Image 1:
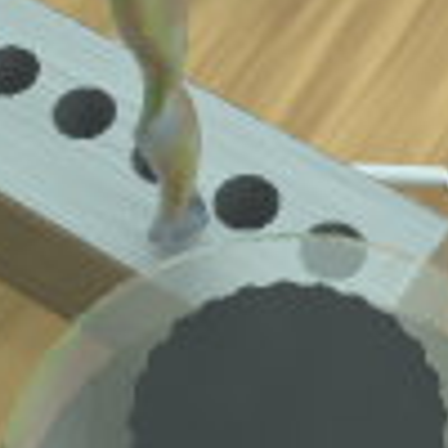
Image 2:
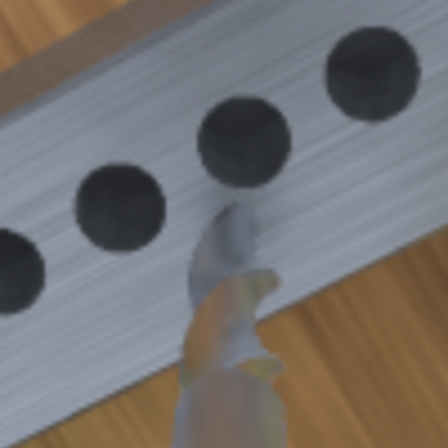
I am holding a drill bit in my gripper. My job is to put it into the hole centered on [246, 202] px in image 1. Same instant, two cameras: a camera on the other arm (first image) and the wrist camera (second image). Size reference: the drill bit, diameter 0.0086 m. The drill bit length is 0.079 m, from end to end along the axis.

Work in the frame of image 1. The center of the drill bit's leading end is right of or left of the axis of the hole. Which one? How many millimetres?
9.2 mm left
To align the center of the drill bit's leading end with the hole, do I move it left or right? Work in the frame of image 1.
right
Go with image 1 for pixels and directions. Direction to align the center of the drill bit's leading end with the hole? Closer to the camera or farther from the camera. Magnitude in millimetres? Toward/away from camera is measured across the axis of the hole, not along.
2.9 mm farther
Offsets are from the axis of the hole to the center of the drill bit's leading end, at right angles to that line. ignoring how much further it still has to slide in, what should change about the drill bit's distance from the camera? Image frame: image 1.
make it farther
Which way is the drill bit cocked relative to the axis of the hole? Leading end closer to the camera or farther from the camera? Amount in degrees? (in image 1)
1 deg closer
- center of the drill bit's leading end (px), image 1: (178, 227)
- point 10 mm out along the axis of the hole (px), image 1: (243, 159)
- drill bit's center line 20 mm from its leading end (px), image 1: (166, 136)
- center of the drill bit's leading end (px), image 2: (236, 241)
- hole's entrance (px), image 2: (244, 142)
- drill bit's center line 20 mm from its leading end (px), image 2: (233, 311)
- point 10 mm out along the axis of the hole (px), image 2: (245, 172)
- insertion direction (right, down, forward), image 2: [0.00, -0.47, 0.88]
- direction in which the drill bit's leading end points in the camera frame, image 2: [0.02, -0.47, 0.88]
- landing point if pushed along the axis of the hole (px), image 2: (236, 241)
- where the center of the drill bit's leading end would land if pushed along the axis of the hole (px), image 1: (178, 228)
